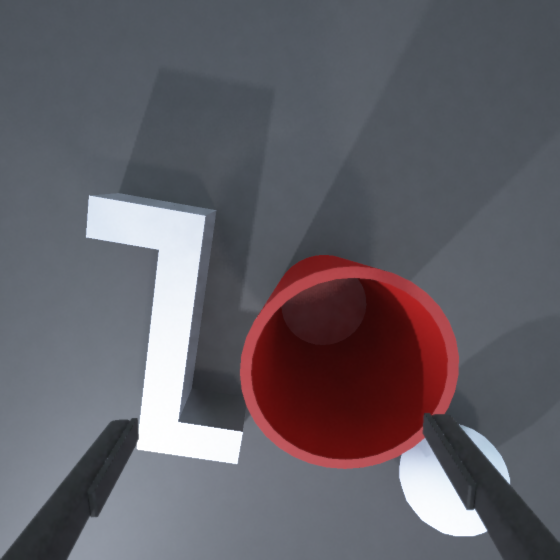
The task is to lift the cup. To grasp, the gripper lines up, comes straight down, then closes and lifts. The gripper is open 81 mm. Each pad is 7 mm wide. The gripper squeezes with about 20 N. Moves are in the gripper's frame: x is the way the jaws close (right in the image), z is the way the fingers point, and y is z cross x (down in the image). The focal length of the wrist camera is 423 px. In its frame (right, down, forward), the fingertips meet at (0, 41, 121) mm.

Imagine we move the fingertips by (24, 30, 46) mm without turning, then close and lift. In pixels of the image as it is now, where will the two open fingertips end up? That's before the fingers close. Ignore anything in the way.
(240, 426) and (438, 423)

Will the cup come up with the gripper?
No
